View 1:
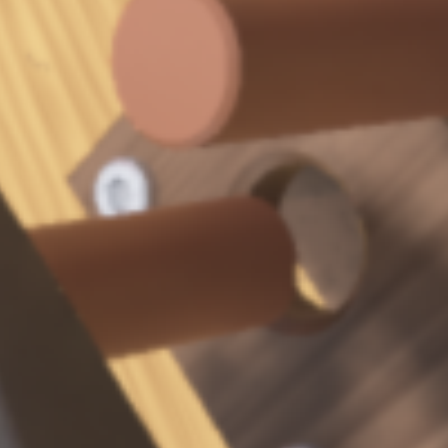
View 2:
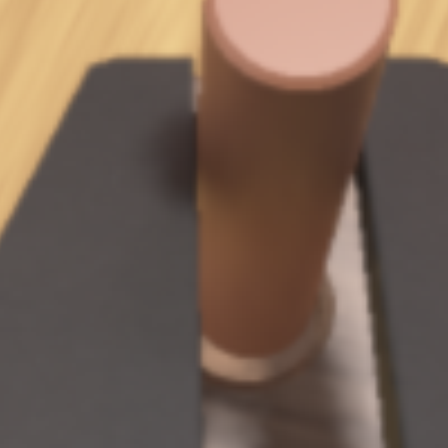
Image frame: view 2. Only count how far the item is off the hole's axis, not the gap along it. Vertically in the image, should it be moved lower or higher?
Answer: Higher
